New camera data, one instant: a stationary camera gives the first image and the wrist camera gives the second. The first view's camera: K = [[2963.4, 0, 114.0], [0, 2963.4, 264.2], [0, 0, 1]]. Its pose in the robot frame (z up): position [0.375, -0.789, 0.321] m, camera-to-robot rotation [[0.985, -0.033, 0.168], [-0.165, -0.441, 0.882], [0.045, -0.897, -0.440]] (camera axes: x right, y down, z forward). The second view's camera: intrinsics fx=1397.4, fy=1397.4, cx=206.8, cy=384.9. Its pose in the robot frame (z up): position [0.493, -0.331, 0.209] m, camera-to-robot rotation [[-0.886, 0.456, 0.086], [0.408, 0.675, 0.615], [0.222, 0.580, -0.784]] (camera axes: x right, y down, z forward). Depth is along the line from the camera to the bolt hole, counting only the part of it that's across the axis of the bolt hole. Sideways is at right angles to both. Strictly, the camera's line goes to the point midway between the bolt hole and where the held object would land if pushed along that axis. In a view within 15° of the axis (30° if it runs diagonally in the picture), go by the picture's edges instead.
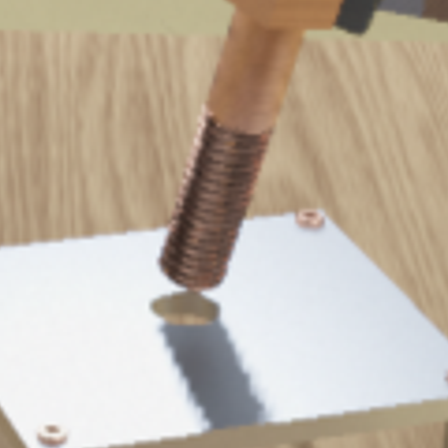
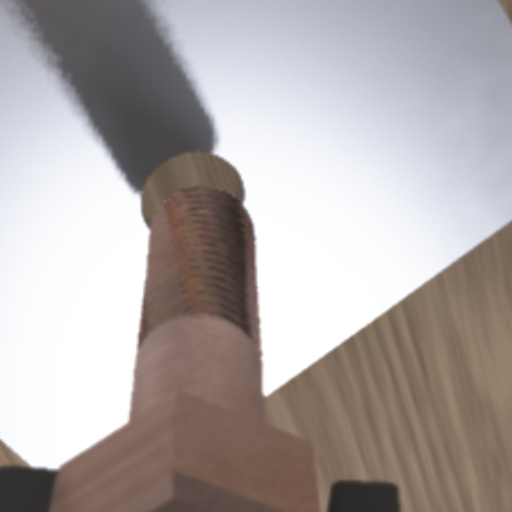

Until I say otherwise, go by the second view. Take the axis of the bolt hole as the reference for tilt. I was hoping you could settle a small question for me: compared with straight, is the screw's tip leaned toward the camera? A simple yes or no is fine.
No
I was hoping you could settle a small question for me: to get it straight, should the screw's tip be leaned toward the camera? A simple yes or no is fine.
Yes
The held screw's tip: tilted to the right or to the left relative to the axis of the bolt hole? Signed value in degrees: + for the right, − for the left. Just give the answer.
9
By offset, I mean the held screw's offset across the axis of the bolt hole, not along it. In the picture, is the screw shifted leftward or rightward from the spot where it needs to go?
It's shifted leftward.
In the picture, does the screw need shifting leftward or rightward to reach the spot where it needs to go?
It needs shifting rightward.
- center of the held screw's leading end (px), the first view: (190, 271)
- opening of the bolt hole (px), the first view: (185, 308)
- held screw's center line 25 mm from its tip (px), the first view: (219, 181)
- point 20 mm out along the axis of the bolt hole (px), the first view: (190, 226)
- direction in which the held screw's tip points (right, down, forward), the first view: [-0.23, 0.77, 0.60]
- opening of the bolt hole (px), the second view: (193, 200)
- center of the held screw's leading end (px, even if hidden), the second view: (202, 234)
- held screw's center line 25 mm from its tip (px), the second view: (200, 307)
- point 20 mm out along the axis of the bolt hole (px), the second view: (223, 269)
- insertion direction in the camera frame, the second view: [-0.22, -0.58, 0.78]
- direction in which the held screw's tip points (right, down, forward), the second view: [0.01, -0.48, 0.88]
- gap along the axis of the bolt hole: 8.8 mm
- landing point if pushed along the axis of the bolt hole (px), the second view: (190, 205)
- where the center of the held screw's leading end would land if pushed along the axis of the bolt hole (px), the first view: (188, 307)
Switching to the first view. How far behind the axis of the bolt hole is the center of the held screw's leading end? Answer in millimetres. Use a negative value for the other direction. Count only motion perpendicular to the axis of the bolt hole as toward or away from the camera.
0.6
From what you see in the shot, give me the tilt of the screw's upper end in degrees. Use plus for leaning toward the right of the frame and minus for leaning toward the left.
11°
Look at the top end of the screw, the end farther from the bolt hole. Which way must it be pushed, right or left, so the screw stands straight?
Left
